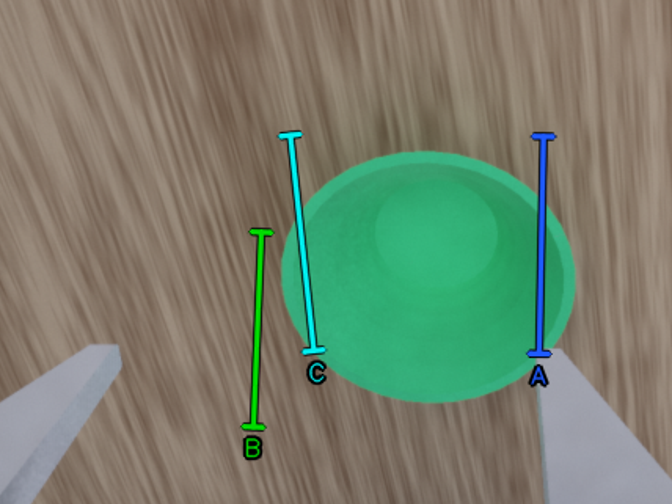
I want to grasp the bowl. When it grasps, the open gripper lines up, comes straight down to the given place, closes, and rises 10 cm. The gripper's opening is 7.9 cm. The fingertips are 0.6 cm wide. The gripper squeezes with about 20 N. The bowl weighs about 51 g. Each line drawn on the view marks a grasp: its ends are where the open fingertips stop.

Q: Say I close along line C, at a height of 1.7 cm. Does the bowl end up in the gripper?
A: No
